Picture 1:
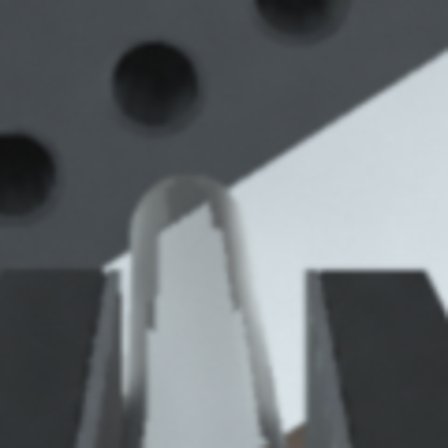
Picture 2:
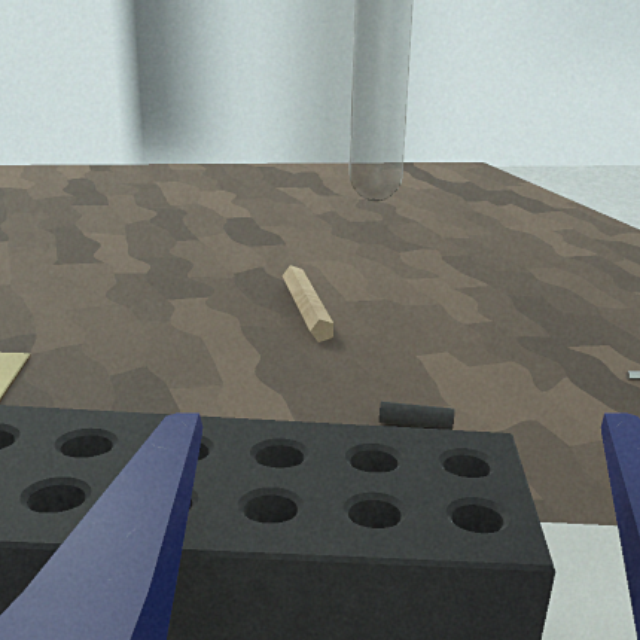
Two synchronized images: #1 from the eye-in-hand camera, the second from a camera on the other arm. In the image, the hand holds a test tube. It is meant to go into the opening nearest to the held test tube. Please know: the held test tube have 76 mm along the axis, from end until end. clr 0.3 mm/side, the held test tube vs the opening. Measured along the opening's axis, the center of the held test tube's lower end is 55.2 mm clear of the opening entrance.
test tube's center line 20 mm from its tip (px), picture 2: (379, 86)
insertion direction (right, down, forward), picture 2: [-0.08, 0.87, 0.49]
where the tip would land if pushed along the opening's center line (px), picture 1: (188, 84)
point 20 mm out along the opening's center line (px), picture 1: (150, 125)
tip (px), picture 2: (374, 200)
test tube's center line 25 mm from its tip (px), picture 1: (194, 308)
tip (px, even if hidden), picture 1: (188, 216)
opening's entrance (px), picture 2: (374, 457)
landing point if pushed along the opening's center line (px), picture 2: (358, 452)
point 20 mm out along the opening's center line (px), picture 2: (380, 374)
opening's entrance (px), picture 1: (154, 86)
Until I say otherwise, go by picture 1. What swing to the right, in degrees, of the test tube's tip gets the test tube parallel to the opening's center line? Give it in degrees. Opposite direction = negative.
1
